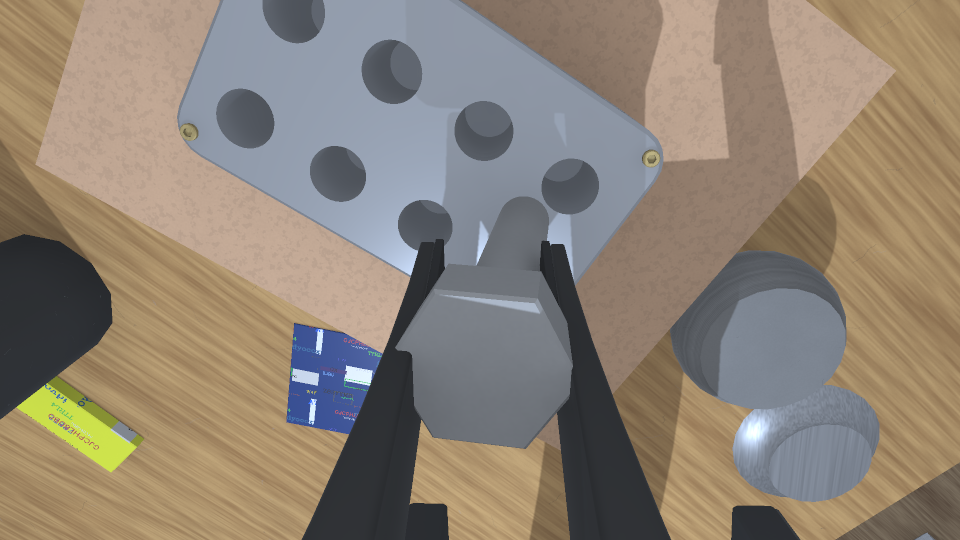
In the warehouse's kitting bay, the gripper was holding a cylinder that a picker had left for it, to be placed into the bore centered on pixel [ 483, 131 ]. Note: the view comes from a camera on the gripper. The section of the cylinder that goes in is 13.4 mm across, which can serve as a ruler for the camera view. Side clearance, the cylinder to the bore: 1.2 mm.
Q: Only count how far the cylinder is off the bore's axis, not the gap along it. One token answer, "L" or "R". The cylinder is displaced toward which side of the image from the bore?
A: R
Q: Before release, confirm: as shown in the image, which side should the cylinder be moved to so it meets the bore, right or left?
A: Left
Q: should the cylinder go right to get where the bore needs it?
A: no
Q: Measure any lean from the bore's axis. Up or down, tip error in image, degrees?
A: Down 2°
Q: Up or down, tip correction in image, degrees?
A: Up 2°
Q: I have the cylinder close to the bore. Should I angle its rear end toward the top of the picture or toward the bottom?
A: Bottom
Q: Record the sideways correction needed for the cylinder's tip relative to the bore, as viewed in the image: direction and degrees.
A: Left, 5°
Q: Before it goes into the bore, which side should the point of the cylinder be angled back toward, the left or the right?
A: It should be angled back toward the left.
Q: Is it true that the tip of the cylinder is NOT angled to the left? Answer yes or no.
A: yes
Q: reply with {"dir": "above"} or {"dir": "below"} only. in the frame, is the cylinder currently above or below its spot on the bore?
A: {"dir": "below"}
